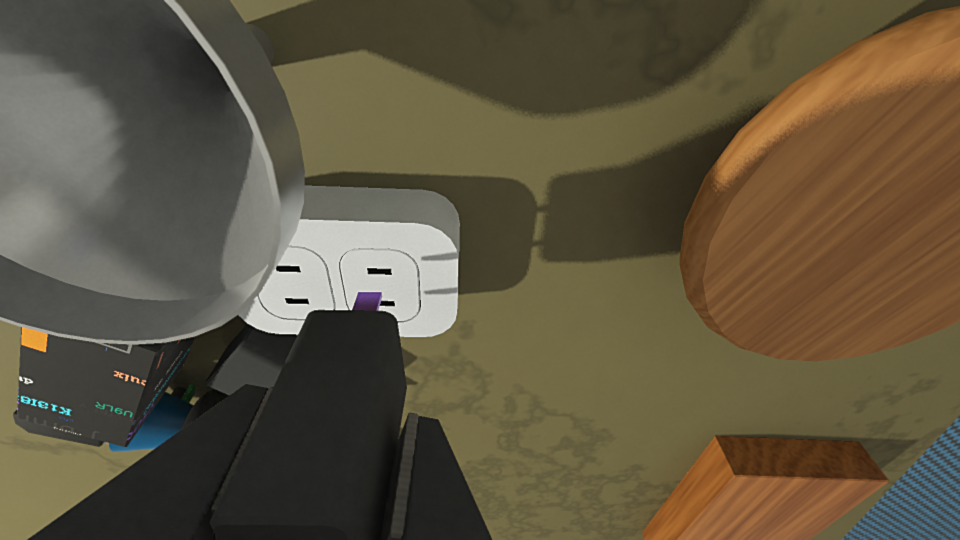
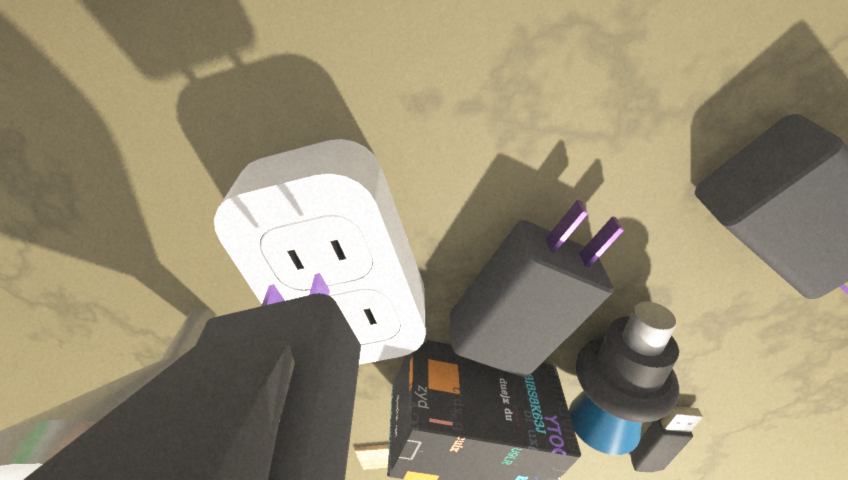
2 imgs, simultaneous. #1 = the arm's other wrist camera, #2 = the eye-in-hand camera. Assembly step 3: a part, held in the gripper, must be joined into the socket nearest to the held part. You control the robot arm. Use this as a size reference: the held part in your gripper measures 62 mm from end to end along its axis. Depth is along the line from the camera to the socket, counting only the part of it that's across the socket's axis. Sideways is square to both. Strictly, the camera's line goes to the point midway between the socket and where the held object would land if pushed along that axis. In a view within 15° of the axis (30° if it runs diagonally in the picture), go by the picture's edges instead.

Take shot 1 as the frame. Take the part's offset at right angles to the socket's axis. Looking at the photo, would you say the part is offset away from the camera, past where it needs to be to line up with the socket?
No

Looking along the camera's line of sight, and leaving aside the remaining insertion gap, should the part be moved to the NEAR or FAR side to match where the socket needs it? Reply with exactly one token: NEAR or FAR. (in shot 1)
FAR

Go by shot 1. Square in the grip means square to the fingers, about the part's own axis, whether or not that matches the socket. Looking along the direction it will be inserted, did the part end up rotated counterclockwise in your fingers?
Yes
